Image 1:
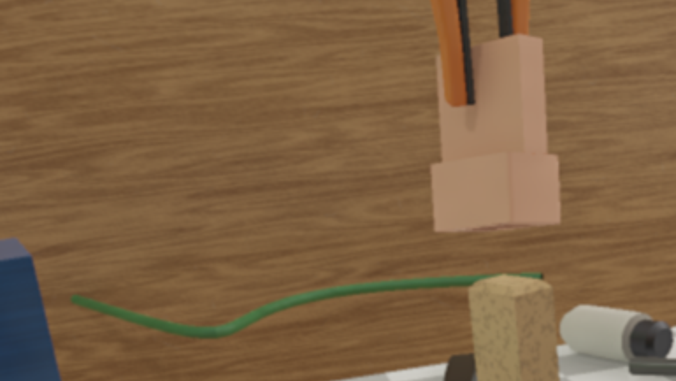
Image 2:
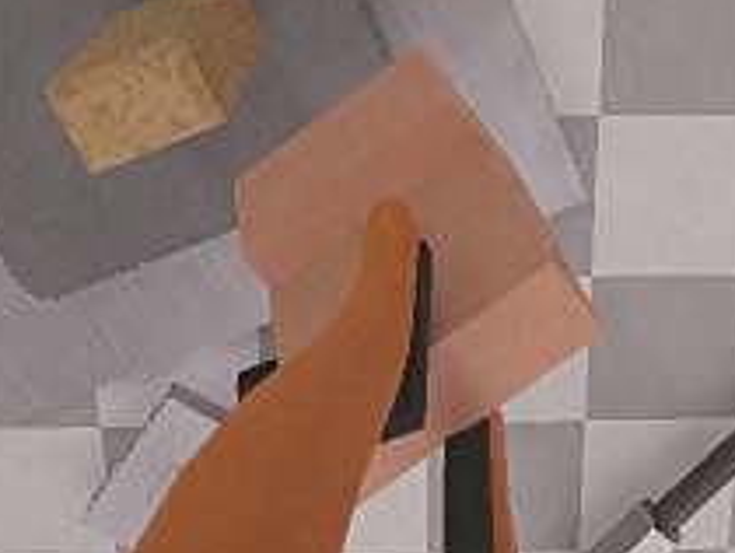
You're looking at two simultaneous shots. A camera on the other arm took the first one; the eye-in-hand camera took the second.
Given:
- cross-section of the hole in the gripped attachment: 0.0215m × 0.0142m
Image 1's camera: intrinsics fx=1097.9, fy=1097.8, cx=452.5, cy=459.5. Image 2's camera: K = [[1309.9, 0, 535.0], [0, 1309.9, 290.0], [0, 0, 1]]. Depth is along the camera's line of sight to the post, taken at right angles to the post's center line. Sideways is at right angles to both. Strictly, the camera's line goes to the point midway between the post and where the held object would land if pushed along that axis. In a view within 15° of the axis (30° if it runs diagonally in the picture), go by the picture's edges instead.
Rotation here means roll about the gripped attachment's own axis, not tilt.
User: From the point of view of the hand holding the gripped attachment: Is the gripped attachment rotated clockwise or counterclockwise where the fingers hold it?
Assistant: Counterclockwise
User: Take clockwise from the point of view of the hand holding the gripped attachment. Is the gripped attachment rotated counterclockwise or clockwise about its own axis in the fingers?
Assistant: Counterclockwise
